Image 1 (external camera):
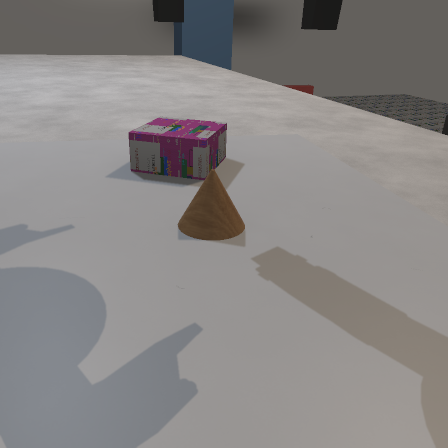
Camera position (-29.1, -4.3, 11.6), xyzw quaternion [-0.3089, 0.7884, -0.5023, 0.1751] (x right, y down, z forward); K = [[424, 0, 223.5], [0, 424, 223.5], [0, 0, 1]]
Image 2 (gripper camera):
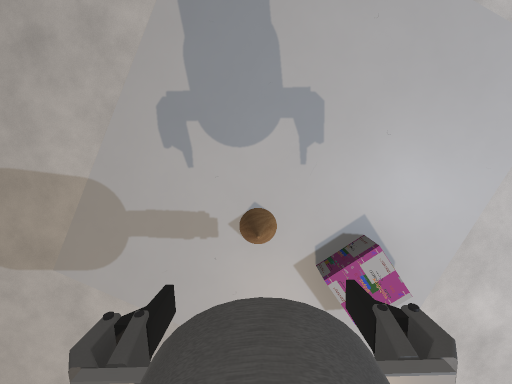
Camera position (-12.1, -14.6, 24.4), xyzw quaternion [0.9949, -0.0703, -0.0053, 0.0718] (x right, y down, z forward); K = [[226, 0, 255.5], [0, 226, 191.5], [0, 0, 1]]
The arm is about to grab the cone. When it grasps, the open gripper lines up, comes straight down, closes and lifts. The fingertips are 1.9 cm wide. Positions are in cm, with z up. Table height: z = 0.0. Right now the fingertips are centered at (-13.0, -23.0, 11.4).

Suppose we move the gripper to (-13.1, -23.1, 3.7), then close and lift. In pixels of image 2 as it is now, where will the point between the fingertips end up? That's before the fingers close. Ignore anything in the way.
(257, 249)

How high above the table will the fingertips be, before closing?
3.7 cm

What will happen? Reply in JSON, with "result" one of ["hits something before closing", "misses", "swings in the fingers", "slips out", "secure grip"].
{"result": "misses"}

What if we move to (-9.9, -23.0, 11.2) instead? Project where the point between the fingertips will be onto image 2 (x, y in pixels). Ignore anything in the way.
(309, 287)

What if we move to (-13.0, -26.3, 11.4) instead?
(267, 343)

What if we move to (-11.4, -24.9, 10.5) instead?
(288, 310)

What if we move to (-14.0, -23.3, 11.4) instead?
(246, 301)
